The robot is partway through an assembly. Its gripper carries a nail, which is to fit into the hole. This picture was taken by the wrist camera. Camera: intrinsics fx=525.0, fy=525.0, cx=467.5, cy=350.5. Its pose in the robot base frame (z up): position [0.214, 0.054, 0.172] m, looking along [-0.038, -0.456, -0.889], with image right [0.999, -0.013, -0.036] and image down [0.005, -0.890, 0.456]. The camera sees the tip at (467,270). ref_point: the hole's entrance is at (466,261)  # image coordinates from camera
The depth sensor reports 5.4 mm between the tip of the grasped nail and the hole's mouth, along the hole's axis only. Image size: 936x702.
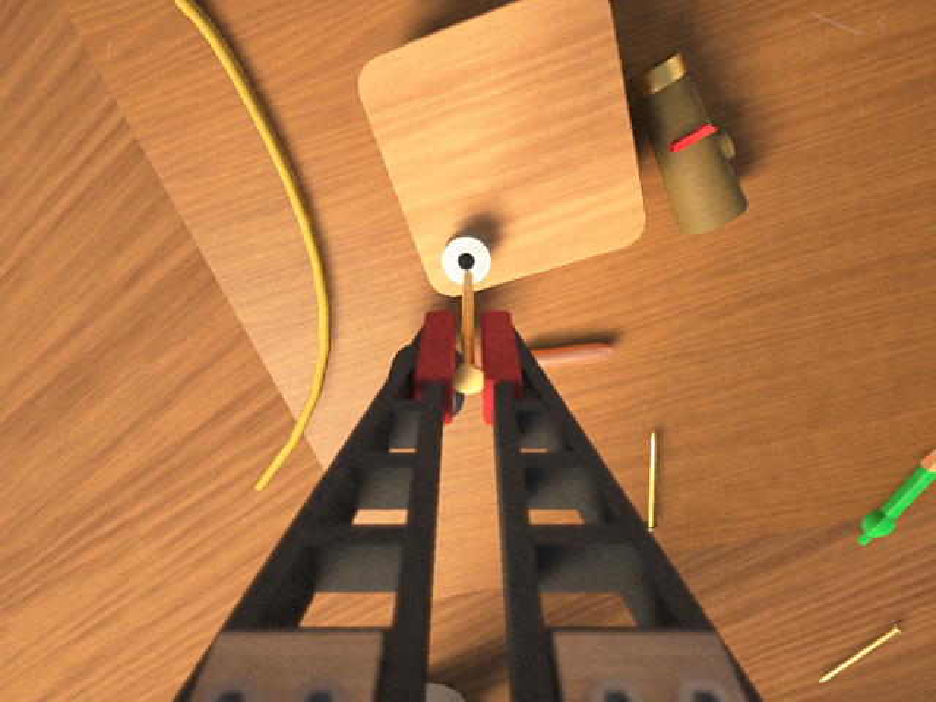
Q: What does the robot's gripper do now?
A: Tilt the nail's tail end 2° to the left and 2° toward the viewer, pivoting on its tip. Move the nail 0.1 cm toward the viewer. Then guide it straight in.
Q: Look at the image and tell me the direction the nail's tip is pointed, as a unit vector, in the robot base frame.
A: [-0.04, 0.04, -1.00]
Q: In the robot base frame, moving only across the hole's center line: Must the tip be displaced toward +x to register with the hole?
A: no
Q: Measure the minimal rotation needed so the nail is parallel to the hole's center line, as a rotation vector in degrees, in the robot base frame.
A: [-2, -2, 0]
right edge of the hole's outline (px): (474,262)
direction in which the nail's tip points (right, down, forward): [0.00, -0.49, 0.87]
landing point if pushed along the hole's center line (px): (468,264)
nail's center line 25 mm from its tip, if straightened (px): (464,300)
